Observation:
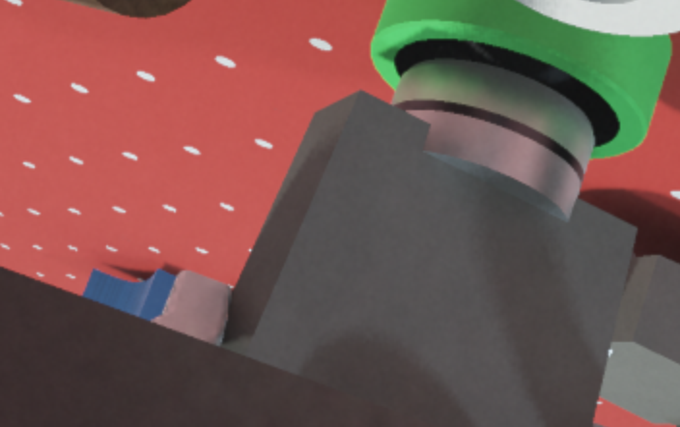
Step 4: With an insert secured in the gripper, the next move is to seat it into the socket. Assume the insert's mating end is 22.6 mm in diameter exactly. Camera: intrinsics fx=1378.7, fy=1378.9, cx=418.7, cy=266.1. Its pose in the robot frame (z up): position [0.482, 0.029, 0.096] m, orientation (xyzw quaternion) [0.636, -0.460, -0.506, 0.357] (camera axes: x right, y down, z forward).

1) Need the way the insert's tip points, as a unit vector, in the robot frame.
[0.00, 0.00, -1.00]

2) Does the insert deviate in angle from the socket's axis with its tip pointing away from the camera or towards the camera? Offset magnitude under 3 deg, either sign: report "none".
none

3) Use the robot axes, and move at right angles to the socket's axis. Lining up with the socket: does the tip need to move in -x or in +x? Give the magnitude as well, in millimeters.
+x, 2.2 mm

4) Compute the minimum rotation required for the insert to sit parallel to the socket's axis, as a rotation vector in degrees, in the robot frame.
[0, 0, 0]

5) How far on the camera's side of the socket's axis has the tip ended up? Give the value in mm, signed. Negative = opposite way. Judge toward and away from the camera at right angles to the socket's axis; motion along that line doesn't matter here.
-2.2

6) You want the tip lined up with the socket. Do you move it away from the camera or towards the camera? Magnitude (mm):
towards, 2.2 mm

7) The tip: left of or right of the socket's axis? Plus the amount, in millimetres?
left, 0.4 mm

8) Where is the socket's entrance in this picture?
[505, 97]

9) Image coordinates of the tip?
[498, 106]

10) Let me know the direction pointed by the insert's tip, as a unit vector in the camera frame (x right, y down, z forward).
[0.32, -0.92, 0.24]

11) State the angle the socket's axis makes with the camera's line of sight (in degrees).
69 deg

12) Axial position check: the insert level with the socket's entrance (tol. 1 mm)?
yes

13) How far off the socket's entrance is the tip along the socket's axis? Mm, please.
0.4 mm

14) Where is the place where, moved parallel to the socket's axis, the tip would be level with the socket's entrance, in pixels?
[499, 103]

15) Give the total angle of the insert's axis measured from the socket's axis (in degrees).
0 deg
